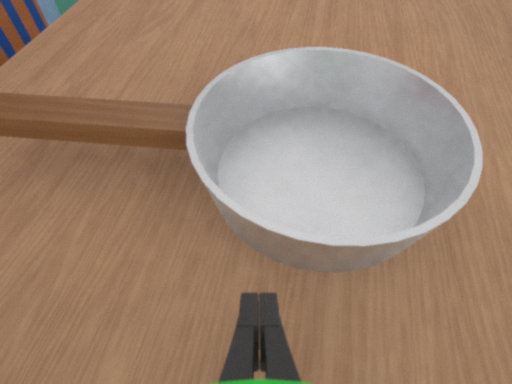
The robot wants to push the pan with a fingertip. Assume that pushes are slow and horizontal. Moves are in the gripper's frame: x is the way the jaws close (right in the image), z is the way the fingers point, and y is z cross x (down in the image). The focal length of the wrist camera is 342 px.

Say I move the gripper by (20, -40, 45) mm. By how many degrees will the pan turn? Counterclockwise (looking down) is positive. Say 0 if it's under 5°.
0

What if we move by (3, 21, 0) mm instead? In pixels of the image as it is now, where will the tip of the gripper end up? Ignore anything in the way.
(266, 364)
